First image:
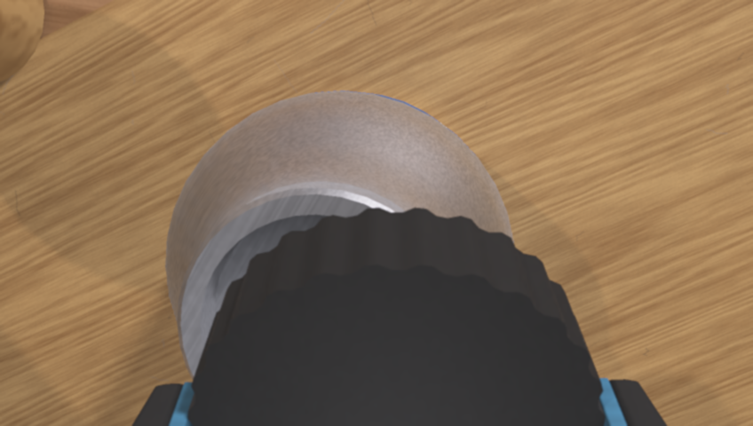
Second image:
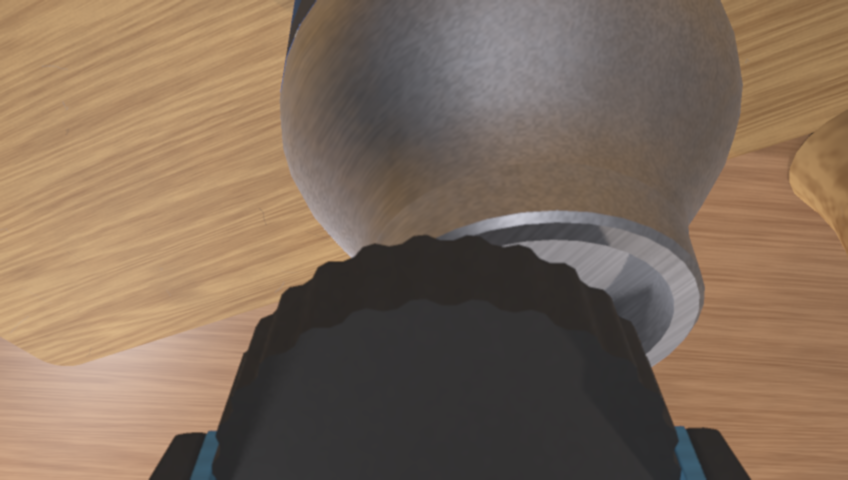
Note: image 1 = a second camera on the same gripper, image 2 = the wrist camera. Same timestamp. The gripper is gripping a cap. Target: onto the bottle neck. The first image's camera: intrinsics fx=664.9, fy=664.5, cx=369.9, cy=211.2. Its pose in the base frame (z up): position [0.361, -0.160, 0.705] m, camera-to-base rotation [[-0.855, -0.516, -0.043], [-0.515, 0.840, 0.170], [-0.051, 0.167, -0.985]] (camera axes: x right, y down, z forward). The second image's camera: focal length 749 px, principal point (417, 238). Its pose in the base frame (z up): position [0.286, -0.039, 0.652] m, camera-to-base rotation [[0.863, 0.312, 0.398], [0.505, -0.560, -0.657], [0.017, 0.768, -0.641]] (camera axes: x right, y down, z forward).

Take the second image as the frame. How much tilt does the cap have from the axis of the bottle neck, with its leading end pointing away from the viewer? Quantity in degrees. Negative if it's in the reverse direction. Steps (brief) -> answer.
If it were straight, the cap would be seen about 63° from end-on
It's seen about 43° from end-on
Its back end leans 63 - 43 = 20° toward the viewer, so its leading end points away from the viewer
Final answer: 20

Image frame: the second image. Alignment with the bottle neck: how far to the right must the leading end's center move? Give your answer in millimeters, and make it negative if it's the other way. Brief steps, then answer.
Leading end at (443, 412), bottle neck at (532, 327)
Gap along the axis ≈ 14.6 mm
Pushed straight on, it lands at (439, 327)
Its miss has a component of 92.7 px to the left
Scale that way ≈ 6.34 px/mm
Offset = 92.7 / 6.34 = 14.6 mm
Final answer: 14.6

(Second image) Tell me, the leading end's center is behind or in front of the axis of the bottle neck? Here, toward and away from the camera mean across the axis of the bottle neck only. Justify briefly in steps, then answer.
The second image: leading end at (443, 412), bottle neck at (532, 327)
The first image: leading end at (393, 365), bottle neck at (315, 329)
Let g be the gap along the axis, d the offset away from the second image's camera, and s the offset to the right in the second image
s ≈ -14.6 mm
In the second image it looks 10.6 mm out along the axis: 0.84 g + 0.53 d + 0.04 s = 10.6
In the first image it looks 0.9 mm out along the axis: 0.36 g - 0.83 d + 0.42 s = 0.9
Solving: g = 14.7 mm, d = -2.1 mm
Final answer: In front
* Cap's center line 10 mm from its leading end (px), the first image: (394, 411)
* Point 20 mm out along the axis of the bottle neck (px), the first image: (298, 373)
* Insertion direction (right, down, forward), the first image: [0.05, -0.17, 0.98]
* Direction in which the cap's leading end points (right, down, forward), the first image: [0.02, -0.50, 0.87]
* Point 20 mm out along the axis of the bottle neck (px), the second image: (549, 447)
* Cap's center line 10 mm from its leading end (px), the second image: (444, 465)
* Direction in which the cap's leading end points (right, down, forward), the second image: [0.02, -0.50, 0.87]
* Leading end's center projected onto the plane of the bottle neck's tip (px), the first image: (395, 334)
